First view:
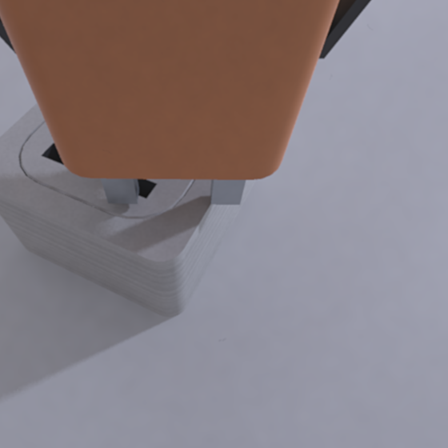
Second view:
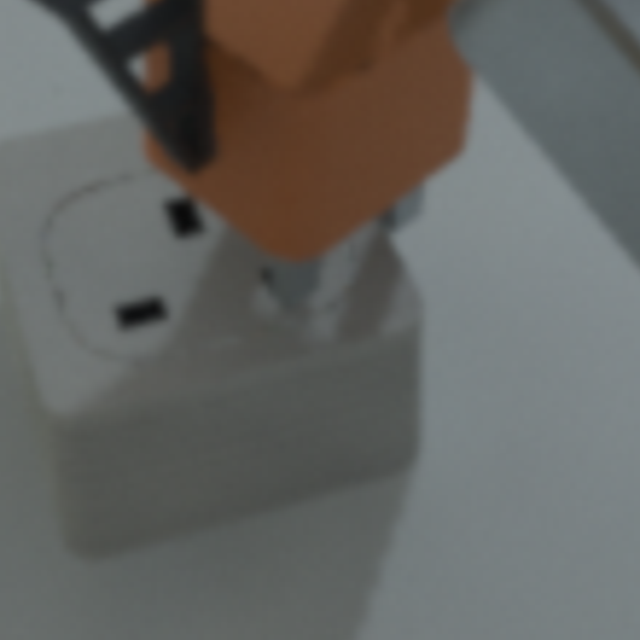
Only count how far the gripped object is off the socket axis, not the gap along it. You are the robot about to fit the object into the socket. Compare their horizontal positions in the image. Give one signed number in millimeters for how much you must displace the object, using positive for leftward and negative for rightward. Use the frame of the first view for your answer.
+12.3 mm

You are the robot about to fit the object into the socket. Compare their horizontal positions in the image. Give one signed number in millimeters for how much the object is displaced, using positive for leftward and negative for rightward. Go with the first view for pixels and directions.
-12.3 mm

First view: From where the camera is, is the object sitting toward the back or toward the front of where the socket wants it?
front

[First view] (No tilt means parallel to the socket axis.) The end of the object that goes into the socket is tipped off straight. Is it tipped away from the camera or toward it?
away

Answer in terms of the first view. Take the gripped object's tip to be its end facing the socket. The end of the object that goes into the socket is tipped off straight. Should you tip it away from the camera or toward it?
toward

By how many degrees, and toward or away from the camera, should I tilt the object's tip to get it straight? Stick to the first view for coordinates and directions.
4 degrees, toward the camera.

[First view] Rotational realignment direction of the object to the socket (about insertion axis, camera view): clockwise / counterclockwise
clockwise

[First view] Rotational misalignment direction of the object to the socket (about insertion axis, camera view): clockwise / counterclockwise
counterclockwise

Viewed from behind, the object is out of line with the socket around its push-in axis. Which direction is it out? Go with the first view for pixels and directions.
Counterclockwise
